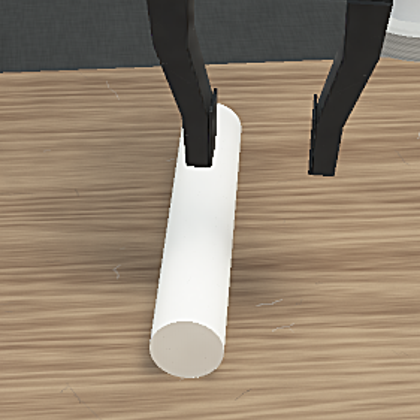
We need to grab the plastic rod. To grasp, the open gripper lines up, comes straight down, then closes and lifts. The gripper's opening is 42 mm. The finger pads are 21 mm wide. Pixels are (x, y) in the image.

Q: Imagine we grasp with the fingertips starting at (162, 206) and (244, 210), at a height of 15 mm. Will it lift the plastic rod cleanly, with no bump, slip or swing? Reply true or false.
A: true
